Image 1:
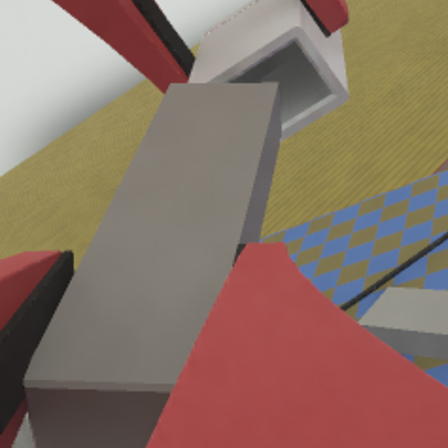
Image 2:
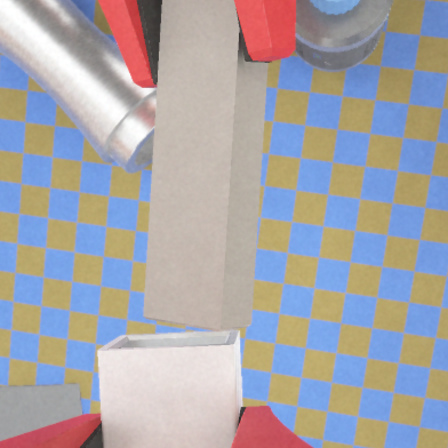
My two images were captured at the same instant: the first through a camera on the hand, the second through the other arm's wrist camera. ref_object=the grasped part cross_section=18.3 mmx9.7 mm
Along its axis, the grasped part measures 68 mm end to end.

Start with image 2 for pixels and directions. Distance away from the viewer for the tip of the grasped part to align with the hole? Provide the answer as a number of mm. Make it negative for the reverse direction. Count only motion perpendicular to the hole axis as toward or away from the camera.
4

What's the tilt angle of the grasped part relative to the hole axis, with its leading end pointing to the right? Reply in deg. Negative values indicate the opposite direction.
-6

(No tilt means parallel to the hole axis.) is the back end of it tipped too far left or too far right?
right

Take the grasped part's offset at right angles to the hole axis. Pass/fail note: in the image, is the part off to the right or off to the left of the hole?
Off to the right

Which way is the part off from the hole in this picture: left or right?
right

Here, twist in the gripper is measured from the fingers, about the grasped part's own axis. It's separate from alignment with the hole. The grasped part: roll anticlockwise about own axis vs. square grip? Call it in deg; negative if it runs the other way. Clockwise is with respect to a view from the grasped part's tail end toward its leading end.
0

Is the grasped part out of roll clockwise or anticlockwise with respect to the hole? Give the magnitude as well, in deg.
clockwise, 31°
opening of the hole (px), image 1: (265, 99)
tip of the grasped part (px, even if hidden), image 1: (227, 107)
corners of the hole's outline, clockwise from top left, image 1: (198, 103), (295, 42), (332, 95), (236, 154)
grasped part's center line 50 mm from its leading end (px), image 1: (157, 305)
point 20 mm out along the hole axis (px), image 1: (260, 151)
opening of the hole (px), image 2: (173, 339)
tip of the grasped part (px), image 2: (196, 323)
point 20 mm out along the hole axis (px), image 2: (168, 237)
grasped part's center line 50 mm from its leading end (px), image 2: (213, 57)
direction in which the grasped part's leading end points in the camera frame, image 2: [-0.06, 1.00, 0.01]
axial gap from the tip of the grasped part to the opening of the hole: 4 mm
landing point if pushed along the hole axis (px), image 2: (197, 341)
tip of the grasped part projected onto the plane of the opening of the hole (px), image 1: (228, 99)
